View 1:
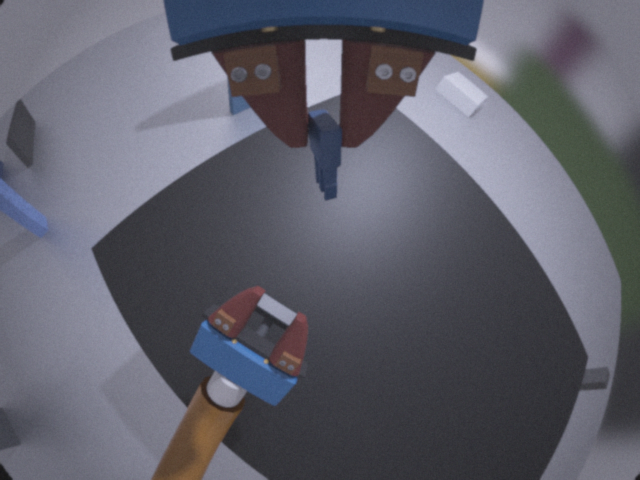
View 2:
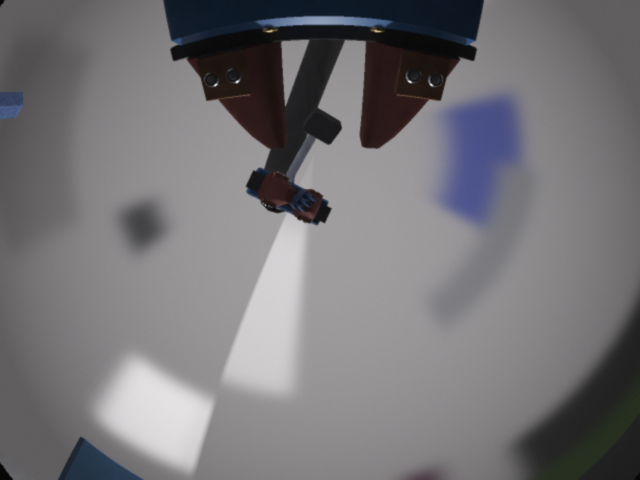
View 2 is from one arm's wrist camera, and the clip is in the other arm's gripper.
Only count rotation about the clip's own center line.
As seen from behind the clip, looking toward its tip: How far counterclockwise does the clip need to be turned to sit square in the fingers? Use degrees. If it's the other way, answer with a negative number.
-19
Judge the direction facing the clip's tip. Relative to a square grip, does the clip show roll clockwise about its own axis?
Yes
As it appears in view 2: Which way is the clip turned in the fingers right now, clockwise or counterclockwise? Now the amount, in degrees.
19° clockwise
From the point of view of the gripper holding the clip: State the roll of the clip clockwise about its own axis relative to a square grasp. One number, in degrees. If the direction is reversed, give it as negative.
-19
